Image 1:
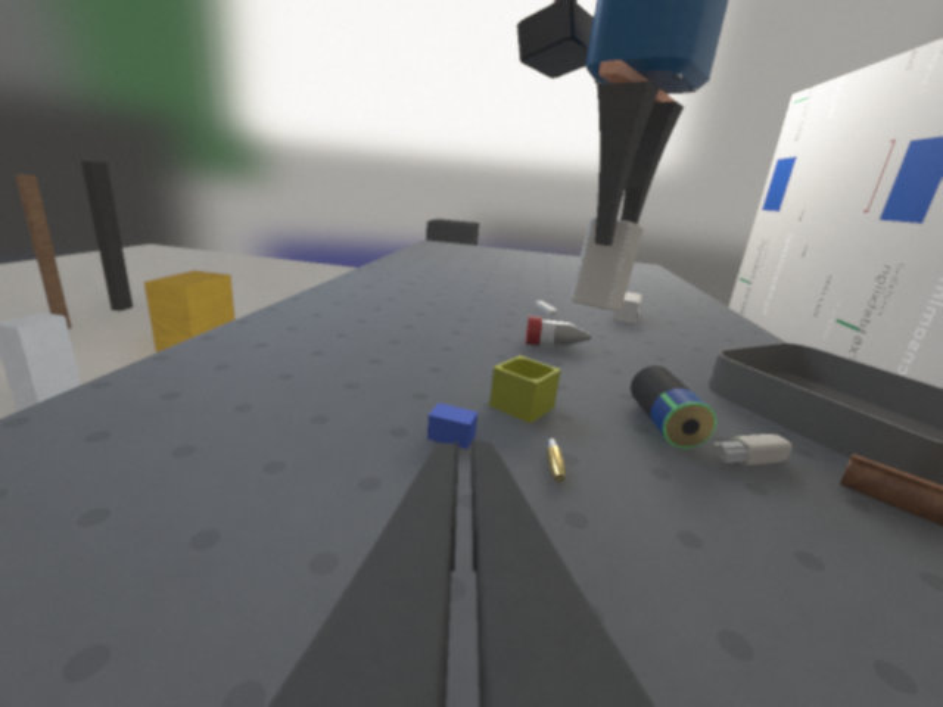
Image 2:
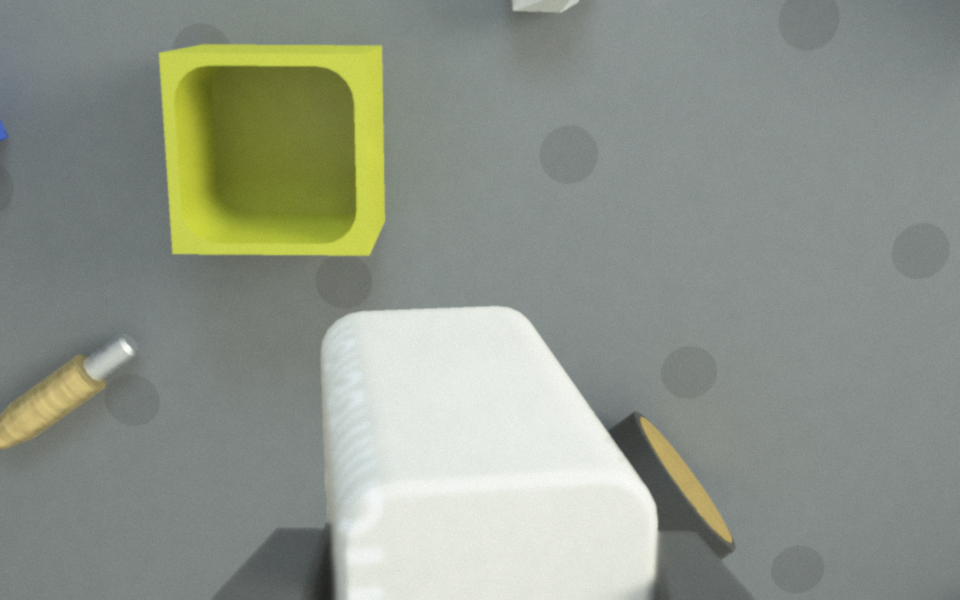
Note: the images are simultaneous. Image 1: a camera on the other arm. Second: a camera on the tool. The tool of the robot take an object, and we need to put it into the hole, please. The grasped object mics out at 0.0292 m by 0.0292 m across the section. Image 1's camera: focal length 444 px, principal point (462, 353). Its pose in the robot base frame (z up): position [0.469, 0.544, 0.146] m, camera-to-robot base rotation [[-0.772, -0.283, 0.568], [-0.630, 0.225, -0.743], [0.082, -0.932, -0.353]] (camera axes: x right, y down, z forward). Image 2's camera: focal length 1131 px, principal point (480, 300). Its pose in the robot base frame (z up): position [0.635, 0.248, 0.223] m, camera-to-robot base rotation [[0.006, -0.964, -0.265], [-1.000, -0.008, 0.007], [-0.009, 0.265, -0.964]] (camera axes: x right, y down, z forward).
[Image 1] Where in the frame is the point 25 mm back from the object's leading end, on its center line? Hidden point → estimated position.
(604, 269)
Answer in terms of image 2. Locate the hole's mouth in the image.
(266, 156)
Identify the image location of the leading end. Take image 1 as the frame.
(595, 305)
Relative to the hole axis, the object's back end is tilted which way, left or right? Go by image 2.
Right
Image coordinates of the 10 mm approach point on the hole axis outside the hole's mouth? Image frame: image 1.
(529, 355)
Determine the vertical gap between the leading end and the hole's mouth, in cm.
4.69
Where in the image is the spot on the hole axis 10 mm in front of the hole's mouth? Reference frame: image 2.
(254, 165)
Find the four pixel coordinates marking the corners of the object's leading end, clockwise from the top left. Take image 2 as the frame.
(326, 317), (529, 309), (525, 494), (332, 506)
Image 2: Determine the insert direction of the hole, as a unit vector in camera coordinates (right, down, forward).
[0.01, -0.26, 0.96]
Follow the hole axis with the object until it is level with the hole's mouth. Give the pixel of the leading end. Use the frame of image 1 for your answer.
(582, 369)
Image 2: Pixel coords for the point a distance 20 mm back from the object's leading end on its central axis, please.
(449, 468)
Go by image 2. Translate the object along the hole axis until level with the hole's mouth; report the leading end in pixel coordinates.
(443, 314)
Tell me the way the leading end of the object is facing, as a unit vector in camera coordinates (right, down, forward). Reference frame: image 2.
[-0.16, -0.27, 0.95]
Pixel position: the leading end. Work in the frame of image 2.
(429, 409)
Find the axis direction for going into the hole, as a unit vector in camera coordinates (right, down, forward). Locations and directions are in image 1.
[-0.08, 0.93, 0.35]
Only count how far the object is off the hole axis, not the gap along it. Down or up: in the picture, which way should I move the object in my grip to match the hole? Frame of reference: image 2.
up
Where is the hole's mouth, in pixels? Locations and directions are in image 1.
(527, 368)
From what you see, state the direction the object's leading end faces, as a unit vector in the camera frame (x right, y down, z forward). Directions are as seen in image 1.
[-0.19, 0.96, 0.23]
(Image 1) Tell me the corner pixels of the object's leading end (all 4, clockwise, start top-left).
(568, 300), (584, 301), (621, 310), (607, 310)
